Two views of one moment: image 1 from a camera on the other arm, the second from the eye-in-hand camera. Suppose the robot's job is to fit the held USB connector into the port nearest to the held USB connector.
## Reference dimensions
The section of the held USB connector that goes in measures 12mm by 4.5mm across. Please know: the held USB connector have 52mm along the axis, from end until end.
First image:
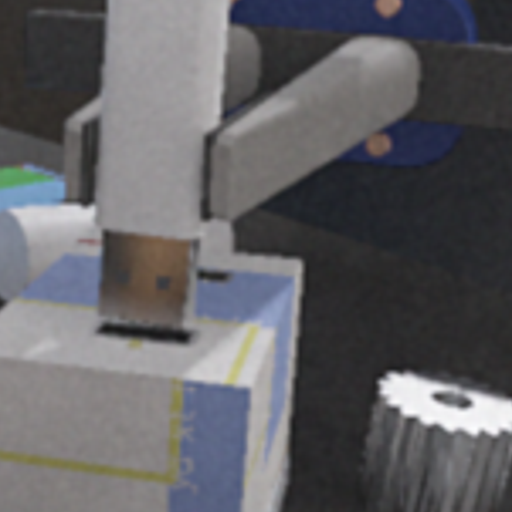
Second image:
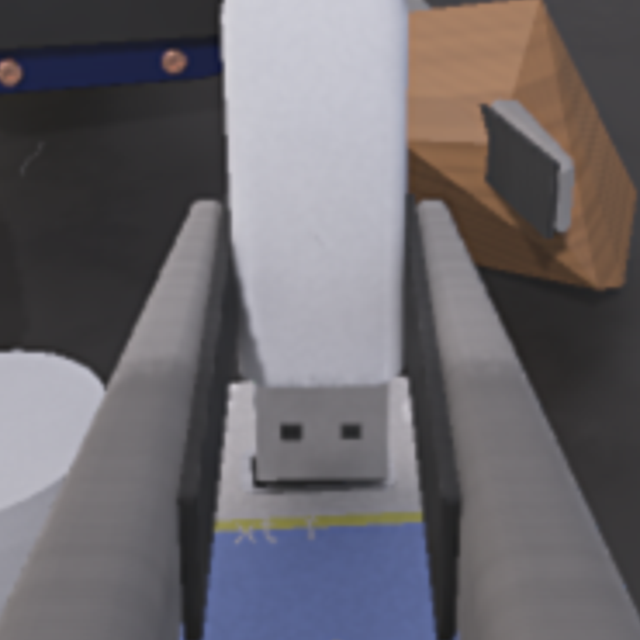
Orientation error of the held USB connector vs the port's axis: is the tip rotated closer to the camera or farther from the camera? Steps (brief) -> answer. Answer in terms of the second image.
Tip at (322, 464)
30 mm back along its center line: (317, 180)
If it were straight, that would be at (322, 167)
The difference has a component of 12.5 px closer to the camera
At about 5.17 px/mm, that's 12.5 / 5.17 = 2.4 mm
Its rear end leans asin(2.4 / 30) = 5° that way, so its tip points farther from the camera
Answer: Farther
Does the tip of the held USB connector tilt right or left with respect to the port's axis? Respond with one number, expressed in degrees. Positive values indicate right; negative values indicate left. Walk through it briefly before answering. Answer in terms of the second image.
Tip at (322, 464)
30 mm back along its center line: (317, 180)
If it were straight, that would be at (322, 167)
The difference has a component of 4.5 px left
At about 11.96 px/mm, that's 4.5 / 11.96 = 0.4 mm
Its rear end leans asin(0.4 / 30) = 1° that way, so its tip points right
Answer: 1
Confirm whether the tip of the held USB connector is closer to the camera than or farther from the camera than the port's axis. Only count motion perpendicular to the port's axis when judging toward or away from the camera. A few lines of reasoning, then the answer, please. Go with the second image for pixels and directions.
The second image: tip at (322, 464), port at (317, 468)
The first image: tip at (144, 318), port at (144, 332)
Let g be the gap along the axis, d the offset away from the second image's camera, and s the offset to the right in the second image
s ≈ 0.4 mm
In the second image it looks 0.3 mm out along the axis: 0.79 g + 0.61 d = 0.3
In the first image it looks 1.8 mm out along the axis: 0.94 g - 0.33 d + 0.09 s = 1.8
Solving: g = 1.4 mm, d = -1.3 mm
Answer: Closer
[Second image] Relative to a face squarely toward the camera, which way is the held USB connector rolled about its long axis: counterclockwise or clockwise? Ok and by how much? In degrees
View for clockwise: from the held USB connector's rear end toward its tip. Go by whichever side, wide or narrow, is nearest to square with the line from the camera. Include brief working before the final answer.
Across its tip, its midline runs from (256, 464) to (387, 463)
Square to the camera, that would run from (256, 465) to (387, 463)
So it's rolled about 0°
Answer: 0°
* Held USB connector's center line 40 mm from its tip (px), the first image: (168, 11)
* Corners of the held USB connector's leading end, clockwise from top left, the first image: (95, 316), (106, 308), (193, 321), (184, 329)
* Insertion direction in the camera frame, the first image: [-0.04, 0.95, 0.30]
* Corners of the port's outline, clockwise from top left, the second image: (251, 454), (380, 448), (386, 482), (252, 488)
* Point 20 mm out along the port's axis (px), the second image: (317, 279)
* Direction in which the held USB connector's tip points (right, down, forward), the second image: [0.01, 0.91, 0.40]
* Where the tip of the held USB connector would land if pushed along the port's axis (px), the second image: (322, 477)
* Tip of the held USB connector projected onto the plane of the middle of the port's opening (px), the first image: (144, 329)
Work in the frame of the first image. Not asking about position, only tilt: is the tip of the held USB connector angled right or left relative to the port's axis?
Left
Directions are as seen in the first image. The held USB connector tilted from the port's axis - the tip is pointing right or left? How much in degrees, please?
Left, 2°
